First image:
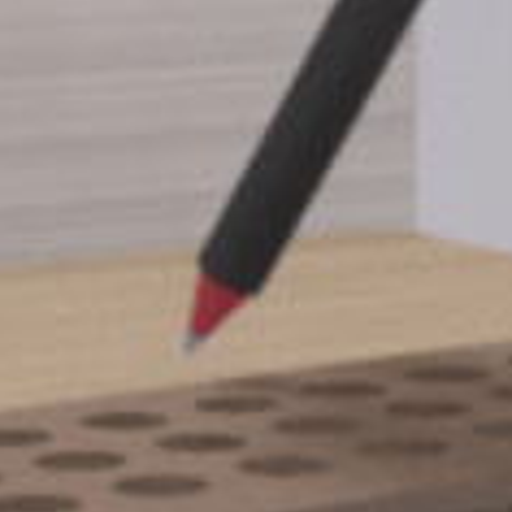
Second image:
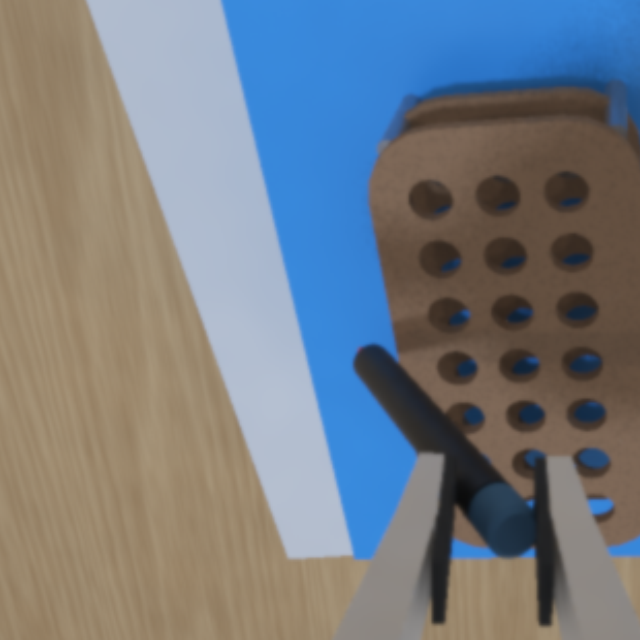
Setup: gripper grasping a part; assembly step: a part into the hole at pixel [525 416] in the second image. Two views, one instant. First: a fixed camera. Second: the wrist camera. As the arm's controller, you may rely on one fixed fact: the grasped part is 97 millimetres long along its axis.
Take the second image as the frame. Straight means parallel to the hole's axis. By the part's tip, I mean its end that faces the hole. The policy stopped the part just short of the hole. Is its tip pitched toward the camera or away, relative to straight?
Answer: Its tip is pitched away from the camera.
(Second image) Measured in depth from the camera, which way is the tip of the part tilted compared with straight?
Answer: Away from the camera
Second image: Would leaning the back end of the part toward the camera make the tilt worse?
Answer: Yes
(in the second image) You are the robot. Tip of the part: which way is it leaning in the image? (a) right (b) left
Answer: b
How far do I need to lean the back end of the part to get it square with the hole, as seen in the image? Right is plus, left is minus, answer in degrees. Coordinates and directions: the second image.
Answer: -23°
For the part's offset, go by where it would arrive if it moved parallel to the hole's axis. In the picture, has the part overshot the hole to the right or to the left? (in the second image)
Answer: It has overshot to the left.
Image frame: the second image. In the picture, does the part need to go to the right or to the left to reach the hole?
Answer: It needs to go to the right.
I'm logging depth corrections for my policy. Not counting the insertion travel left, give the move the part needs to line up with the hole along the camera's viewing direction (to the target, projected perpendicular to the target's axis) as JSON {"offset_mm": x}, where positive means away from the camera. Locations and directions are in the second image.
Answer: {"offset_mm": 9.7}
